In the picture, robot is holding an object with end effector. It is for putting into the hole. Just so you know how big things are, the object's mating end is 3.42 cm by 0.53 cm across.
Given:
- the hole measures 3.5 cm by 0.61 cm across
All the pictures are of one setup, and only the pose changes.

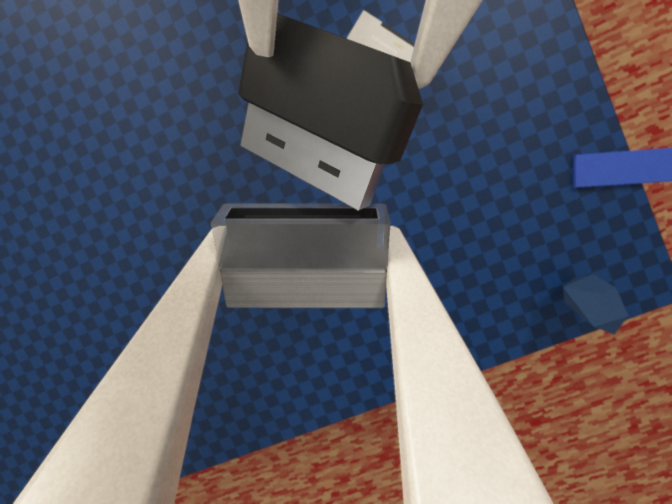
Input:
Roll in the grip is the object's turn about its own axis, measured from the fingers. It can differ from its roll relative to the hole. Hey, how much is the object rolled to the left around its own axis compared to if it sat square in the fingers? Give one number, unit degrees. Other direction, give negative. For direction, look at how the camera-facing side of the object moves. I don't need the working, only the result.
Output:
32
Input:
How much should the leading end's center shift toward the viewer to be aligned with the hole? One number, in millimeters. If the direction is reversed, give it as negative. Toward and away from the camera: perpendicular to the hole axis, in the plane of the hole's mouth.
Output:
2.5
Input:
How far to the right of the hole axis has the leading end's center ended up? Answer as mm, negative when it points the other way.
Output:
0.4
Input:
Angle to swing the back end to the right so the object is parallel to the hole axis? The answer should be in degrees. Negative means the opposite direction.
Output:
-18
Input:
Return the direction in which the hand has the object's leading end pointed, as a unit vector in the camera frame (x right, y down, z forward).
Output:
[-0.30, 0.83, 0.47]

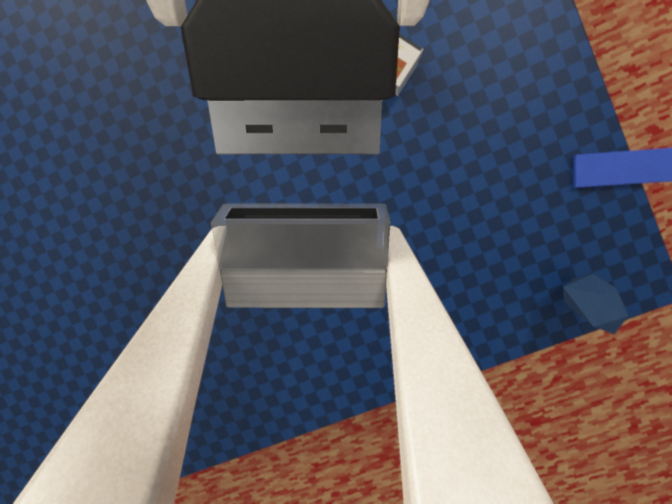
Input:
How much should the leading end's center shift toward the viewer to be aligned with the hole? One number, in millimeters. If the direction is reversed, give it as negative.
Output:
0.0
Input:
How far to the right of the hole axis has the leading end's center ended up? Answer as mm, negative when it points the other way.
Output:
0.0
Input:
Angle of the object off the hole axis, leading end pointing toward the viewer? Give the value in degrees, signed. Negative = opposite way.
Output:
0
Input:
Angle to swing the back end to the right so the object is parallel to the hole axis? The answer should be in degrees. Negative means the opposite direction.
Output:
0
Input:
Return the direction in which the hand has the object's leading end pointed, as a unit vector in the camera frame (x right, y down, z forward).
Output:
[0.00, 0.87, 0.49]

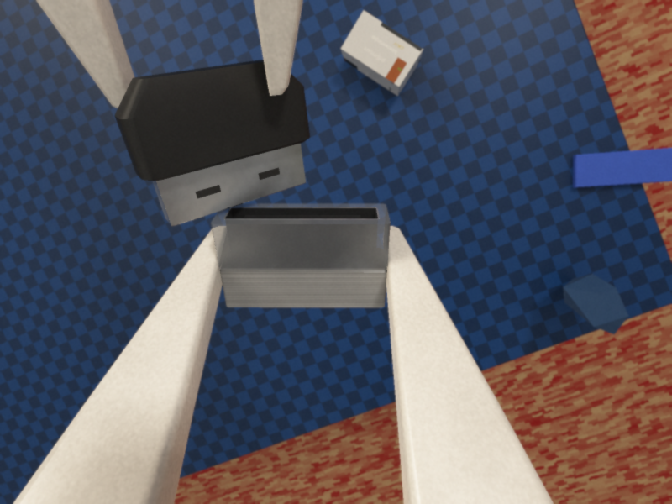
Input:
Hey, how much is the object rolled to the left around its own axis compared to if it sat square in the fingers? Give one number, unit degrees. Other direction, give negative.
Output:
-32
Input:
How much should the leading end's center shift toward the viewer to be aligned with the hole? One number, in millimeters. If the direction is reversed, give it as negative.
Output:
7.3
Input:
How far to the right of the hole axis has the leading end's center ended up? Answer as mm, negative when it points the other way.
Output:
-14.2
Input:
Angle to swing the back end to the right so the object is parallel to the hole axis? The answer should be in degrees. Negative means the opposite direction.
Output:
5
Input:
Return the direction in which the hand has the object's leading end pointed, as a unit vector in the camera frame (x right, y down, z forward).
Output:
[0.09, 0.86, 0.50]

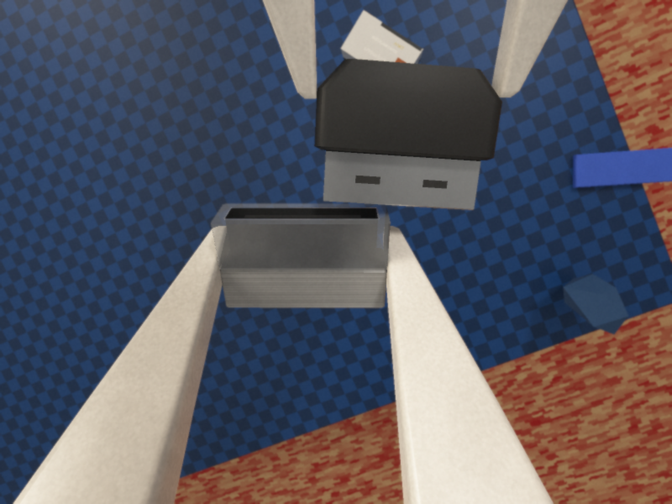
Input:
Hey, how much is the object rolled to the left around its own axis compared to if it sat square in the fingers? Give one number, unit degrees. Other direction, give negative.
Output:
-1
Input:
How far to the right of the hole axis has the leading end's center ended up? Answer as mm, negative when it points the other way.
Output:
22.0
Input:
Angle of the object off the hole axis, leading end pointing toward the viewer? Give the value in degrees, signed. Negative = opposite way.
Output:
17
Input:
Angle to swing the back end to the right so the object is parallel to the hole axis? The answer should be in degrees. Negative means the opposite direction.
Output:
-3
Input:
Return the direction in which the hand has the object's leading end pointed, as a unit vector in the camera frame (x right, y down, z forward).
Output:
[-0.06, 0.97, 0.23]

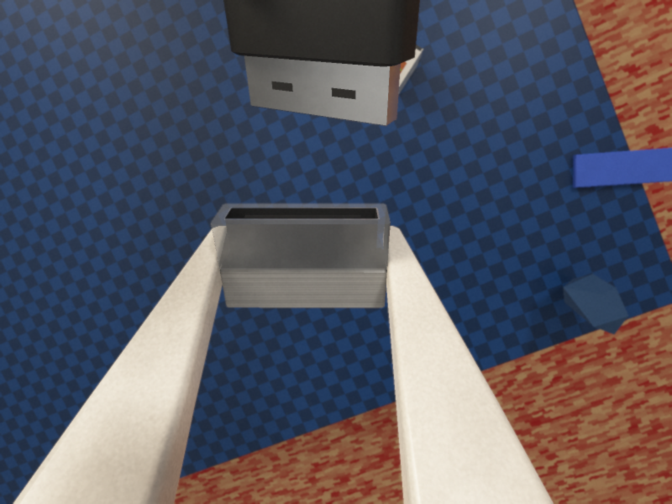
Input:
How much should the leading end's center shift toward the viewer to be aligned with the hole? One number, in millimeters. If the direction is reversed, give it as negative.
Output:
5.3
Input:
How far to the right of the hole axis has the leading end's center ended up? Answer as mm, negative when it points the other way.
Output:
4.8
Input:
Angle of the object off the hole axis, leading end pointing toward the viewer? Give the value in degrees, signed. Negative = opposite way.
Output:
-4
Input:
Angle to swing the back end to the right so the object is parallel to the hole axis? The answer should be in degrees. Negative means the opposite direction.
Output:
1
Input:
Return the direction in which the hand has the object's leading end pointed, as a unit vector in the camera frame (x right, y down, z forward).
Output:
[0.01, 0.83, 0.56]

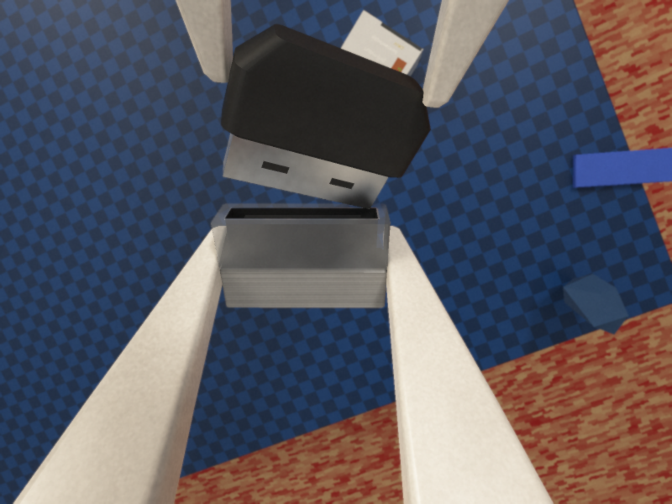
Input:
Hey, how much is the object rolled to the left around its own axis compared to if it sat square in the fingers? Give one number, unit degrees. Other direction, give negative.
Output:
-13
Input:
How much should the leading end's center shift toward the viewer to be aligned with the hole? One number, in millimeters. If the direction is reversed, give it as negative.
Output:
-0.2
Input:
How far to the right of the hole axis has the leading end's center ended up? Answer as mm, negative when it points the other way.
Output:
-0.1
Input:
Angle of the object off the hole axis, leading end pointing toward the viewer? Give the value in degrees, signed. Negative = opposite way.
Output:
-15
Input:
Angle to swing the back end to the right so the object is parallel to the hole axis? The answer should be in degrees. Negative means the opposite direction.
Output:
-21
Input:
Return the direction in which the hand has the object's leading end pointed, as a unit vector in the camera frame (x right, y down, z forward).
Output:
[-0.39, 0.69, 0.62]

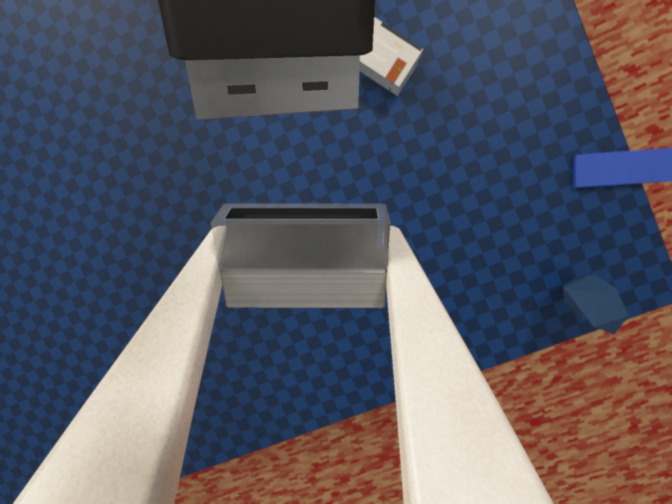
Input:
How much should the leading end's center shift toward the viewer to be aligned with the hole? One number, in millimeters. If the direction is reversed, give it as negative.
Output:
5.3
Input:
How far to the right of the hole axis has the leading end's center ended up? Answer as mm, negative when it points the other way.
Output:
-3.6
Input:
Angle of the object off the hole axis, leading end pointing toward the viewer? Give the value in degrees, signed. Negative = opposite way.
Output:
-4
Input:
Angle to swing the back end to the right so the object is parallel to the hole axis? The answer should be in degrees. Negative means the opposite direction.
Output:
0
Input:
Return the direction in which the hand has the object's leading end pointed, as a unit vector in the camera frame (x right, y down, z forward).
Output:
[-0.01, 0.83, 0.55]

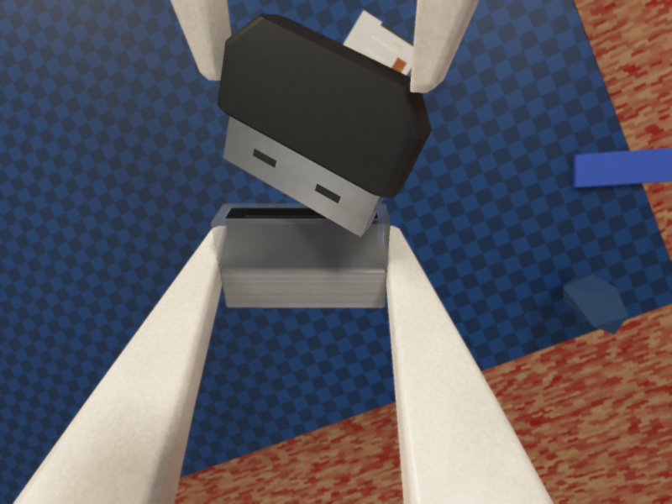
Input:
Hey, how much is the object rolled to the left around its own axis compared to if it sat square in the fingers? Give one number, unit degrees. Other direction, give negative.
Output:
0
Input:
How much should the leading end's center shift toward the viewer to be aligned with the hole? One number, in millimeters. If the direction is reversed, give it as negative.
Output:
-5.5
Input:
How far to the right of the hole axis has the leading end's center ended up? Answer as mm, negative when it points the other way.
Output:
-1.2
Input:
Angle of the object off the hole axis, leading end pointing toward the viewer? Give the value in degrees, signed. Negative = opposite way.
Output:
-12
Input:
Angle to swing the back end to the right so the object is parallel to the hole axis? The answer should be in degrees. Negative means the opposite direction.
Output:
-17
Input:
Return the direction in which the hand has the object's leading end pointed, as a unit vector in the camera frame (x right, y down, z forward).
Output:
[-0.32, 0.74, 0.60]
